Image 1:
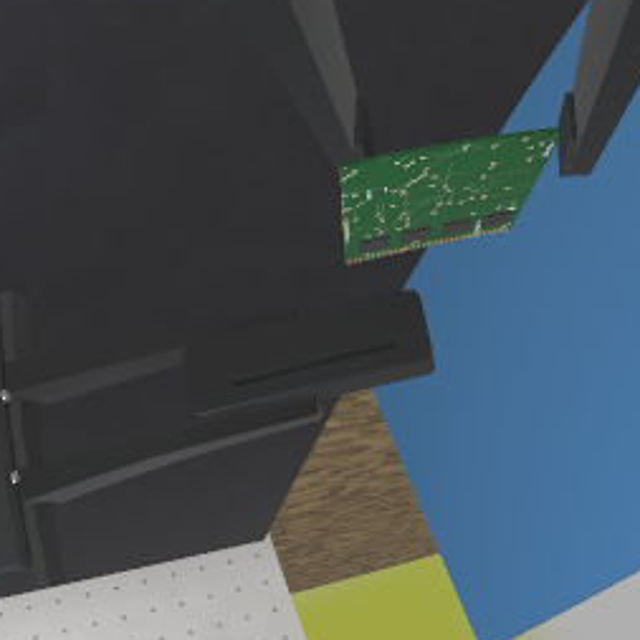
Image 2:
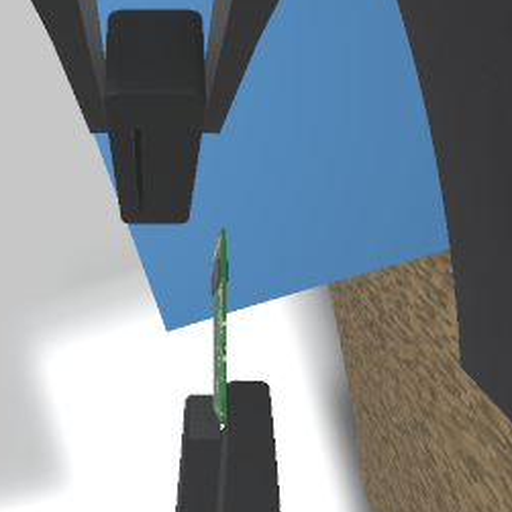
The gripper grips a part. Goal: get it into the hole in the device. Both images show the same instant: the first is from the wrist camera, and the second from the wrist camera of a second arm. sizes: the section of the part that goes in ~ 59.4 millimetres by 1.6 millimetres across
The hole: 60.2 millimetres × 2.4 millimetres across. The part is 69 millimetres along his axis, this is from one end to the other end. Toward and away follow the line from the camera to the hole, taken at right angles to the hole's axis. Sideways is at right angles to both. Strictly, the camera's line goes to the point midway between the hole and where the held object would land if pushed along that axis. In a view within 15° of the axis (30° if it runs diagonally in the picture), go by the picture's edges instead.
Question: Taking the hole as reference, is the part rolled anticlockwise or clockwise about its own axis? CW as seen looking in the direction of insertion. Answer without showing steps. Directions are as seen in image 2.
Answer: Anticlockwise
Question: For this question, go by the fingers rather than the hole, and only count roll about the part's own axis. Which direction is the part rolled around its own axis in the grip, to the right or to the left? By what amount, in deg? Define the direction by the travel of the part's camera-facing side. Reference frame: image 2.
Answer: Left, 14 degrees
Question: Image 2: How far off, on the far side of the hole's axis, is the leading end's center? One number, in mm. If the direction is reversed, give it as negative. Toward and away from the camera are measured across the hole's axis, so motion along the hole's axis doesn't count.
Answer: +50
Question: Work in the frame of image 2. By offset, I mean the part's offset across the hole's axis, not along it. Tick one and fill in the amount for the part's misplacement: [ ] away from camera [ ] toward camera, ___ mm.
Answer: Away from camera, 50 mm
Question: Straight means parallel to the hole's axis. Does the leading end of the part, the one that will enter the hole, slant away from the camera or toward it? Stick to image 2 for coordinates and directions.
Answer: toward
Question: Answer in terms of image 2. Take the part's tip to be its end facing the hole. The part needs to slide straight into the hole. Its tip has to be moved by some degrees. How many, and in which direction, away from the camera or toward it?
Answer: 9 degrees, away from the camera.
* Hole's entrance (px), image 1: (312, 363)
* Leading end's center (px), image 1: (429, 244)
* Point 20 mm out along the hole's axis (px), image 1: (298, 352)
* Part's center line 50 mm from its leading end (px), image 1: (446, 177)
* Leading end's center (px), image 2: (218, 244)
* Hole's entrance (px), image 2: (138, 176)
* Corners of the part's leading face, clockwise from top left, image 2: (221, 228), (225, 229), (216, 256), (212, 256)
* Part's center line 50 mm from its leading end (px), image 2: (218, 367)
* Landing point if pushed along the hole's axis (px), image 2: (217, 231)
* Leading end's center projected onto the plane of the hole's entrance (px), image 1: (430, 249)
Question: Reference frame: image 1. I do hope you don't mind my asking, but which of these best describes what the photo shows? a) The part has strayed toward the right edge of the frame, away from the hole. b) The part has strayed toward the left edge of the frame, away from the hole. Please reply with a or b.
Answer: a
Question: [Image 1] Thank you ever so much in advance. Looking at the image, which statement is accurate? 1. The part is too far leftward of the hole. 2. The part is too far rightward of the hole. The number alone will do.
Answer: 2
